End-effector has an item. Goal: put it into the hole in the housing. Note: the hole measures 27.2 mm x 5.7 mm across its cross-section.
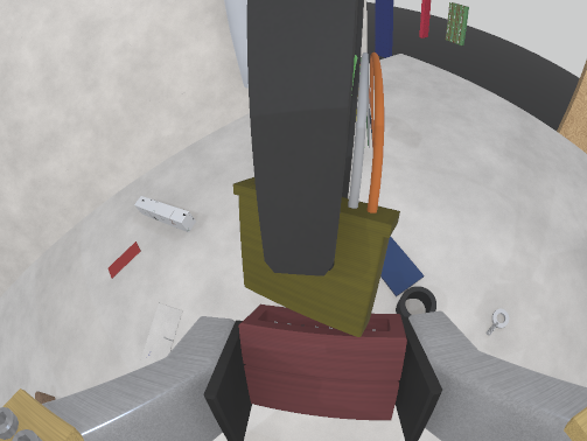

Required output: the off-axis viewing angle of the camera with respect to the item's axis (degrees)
47
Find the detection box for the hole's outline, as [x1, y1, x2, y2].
[256, 309, 390, 331]
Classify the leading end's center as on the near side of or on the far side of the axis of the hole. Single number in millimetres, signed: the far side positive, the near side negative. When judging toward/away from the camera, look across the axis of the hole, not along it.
0
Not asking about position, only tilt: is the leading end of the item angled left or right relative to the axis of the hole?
Left
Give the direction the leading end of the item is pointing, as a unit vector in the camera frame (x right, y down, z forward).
[-0.07, 0.93, 0.36]
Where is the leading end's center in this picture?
(302, 305)
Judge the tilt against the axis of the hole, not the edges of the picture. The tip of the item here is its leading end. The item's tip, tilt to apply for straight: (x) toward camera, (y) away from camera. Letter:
x
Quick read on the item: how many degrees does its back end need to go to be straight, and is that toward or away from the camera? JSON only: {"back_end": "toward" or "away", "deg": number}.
{"back_end": "away", "deg": 19}
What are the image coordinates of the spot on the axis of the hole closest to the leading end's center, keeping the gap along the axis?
(324, 305)
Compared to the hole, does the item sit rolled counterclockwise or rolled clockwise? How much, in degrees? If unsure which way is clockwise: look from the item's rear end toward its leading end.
17 degrees clockwise
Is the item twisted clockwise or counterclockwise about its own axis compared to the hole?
Clockwise
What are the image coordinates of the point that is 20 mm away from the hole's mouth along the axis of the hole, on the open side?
(325, 226)
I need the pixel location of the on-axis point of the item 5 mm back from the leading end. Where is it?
(303, 286)
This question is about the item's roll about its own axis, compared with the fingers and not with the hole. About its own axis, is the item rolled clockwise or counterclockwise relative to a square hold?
Clockwise
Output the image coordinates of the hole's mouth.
(323, 321)
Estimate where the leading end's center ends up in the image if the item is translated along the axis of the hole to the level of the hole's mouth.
(302, 321)
